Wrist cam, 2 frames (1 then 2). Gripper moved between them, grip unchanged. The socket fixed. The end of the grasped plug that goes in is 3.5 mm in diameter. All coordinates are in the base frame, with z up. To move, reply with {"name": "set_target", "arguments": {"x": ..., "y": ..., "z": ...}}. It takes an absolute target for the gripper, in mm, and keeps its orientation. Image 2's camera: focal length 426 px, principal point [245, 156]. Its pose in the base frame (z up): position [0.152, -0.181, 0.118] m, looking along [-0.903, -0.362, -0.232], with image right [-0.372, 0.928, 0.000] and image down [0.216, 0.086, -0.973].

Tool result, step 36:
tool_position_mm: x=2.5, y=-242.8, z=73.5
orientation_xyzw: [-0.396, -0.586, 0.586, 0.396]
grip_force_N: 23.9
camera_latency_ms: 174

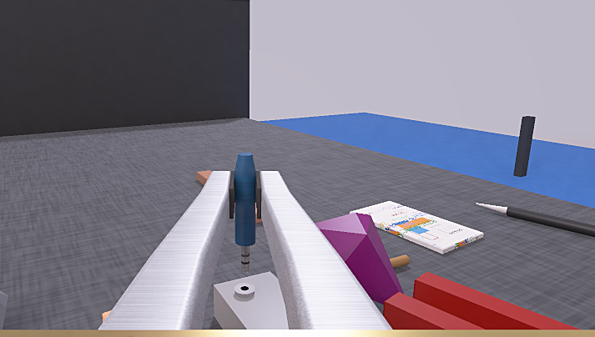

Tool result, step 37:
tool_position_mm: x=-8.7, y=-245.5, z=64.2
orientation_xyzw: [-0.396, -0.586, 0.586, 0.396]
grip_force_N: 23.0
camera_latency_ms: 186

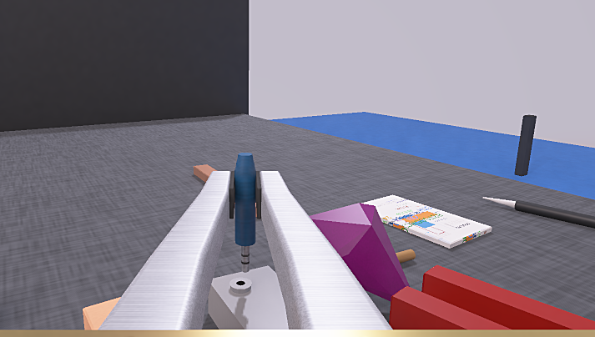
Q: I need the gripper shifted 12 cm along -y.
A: {"name": "set_target", "arguments": {"x": -8.7, "y": -365.5, "z": 64.2}}
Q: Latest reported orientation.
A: [-0.396, -0.586, 0.586, 0.396]
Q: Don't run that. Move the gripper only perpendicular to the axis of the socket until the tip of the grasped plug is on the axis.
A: {"name": "set_target", "arguments": {"x": -7.9, "y": -247.4, "z": 64.2}}
